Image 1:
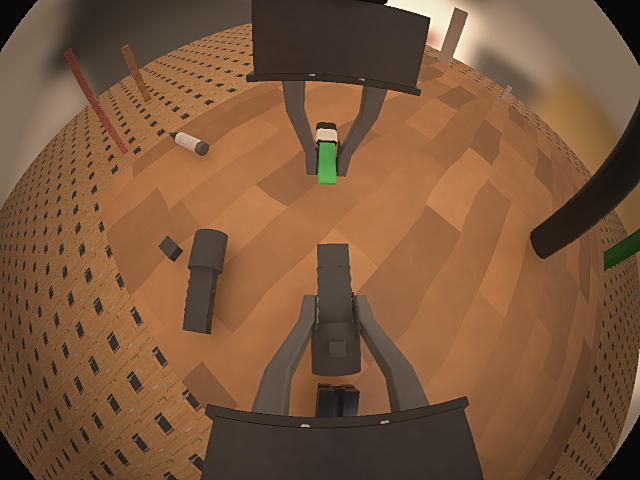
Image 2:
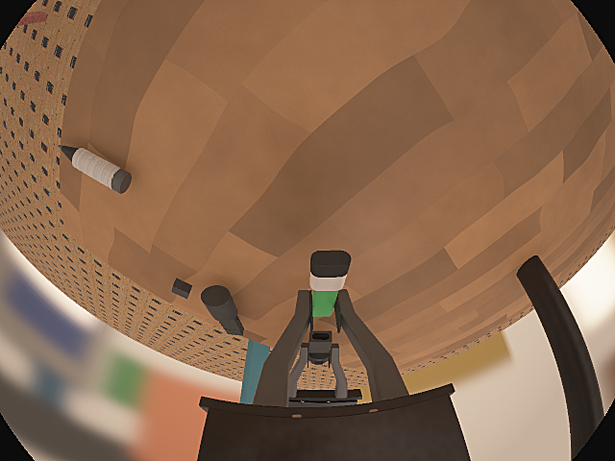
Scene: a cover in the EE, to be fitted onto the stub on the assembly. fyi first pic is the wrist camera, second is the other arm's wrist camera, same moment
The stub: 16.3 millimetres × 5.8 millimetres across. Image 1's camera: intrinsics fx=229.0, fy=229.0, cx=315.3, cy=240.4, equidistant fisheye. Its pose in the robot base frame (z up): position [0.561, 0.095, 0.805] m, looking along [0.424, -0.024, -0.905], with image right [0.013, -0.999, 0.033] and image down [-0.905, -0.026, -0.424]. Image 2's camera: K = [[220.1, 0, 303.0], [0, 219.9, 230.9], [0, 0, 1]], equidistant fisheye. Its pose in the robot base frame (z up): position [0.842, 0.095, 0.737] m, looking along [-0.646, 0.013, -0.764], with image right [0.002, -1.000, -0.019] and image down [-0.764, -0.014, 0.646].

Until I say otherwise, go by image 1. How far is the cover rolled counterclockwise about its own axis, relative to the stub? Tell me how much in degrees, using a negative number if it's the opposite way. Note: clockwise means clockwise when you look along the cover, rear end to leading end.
3
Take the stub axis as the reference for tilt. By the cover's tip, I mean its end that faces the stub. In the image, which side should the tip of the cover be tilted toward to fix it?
Right
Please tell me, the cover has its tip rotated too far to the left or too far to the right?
Too far to the left.
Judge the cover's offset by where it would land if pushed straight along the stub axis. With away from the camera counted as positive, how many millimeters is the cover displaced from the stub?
-2 mm
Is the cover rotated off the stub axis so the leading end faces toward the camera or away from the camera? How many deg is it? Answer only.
0 deg
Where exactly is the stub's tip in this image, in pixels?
(327, 183)
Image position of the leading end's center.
(332, 246)
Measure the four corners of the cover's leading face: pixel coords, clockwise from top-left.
(316, 243), (348, 243), (346, 248), (316, 248)
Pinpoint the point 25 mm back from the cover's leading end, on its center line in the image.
(333, 279)
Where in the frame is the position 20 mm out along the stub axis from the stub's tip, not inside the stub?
(327, 204)
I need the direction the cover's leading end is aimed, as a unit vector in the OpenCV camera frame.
[-0.02, -0.94, 0.33]
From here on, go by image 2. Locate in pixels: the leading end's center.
(320, 336)
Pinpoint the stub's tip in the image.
(321, 313)
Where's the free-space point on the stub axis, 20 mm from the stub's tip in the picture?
(319, 322)
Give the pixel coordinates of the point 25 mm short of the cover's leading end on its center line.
(320, 342)
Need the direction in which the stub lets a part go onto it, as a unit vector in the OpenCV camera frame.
[0.00, -0.69, -0.72]
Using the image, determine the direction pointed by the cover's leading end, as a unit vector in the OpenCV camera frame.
[-0.04, -0.70, -0.72]
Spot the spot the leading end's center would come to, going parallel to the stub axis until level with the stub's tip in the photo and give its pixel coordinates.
(325, 316)
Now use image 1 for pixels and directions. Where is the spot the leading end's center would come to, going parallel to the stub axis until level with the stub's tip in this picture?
(331, 182)
